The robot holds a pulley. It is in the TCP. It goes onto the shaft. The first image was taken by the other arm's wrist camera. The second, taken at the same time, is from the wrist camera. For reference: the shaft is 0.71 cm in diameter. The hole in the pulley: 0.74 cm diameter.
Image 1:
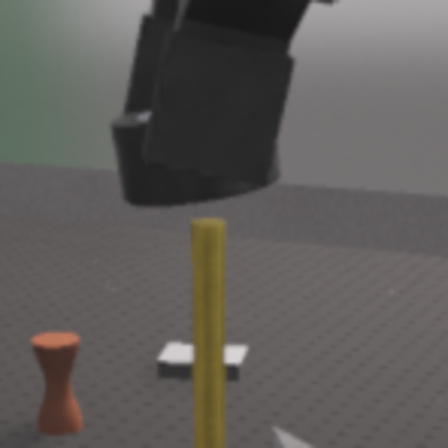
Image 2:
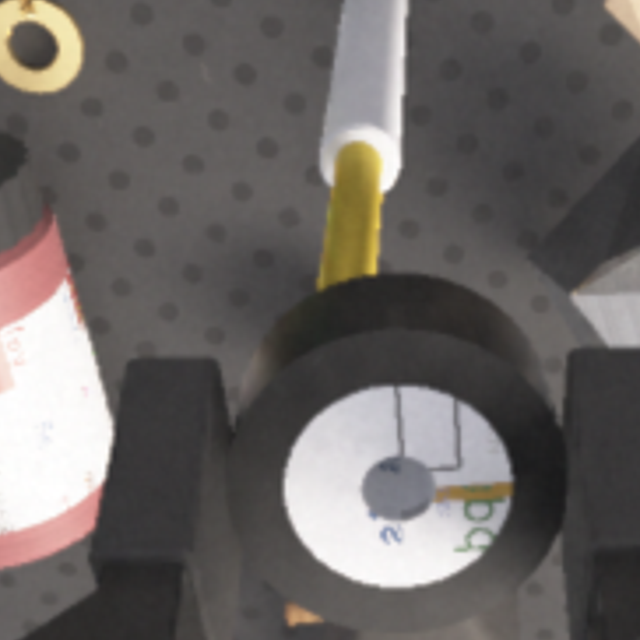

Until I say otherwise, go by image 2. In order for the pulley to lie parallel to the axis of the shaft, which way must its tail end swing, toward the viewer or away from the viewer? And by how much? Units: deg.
8° away
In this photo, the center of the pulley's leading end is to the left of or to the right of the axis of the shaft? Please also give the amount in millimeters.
6.7 mm right
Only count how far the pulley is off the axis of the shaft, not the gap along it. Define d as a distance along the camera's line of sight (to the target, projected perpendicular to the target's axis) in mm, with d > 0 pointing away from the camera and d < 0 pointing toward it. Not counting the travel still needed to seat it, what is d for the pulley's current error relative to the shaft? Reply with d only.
-0.8
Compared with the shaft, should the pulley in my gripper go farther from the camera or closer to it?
It should go farther from the camera.
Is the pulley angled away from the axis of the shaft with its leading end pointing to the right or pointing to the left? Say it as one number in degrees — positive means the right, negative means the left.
-2
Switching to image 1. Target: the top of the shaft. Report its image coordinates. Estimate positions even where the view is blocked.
x=208, y=221
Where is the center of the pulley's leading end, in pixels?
x=202, y=189
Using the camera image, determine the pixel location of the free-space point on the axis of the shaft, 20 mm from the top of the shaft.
x=207, y=123
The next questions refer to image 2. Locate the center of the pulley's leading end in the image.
x=395, y=416
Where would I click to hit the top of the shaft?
x=336, y=391
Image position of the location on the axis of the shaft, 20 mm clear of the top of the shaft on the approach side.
x=325, y=499
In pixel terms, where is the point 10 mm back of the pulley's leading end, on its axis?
x=397, y=458
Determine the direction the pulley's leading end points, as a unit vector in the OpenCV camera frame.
[-0.04, -0.44, 0.90]
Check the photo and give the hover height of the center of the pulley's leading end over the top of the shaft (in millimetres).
5.4
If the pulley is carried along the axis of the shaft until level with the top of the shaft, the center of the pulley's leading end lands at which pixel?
x=396, y=389
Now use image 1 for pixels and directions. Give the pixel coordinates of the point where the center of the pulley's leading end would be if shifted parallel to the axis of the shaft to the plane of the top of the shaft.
x=202, y=215
